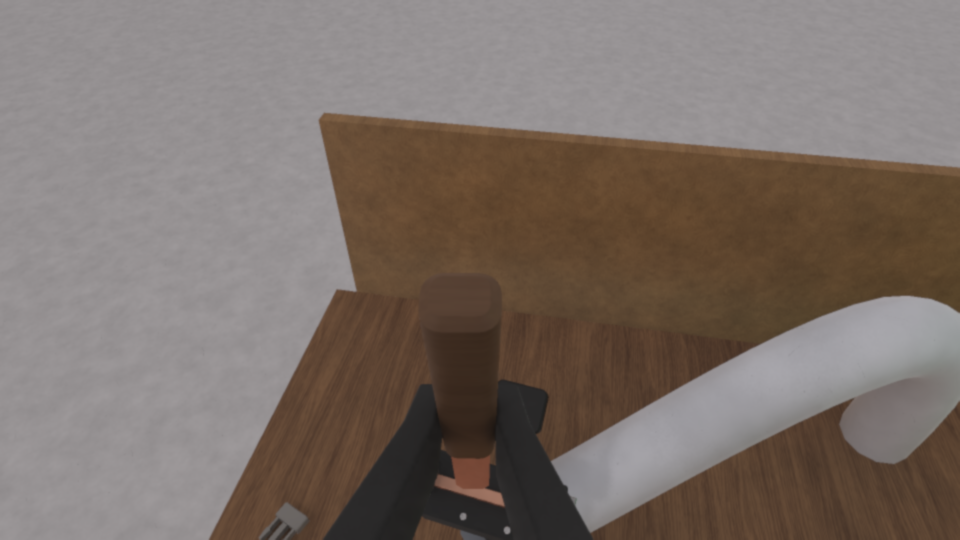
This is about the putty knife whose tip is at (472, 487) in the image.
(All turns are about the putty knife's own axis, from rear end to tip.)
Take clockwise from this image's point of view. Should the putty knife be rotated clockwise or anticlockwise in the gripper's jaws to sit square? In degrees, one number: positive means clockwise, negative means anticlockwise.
0
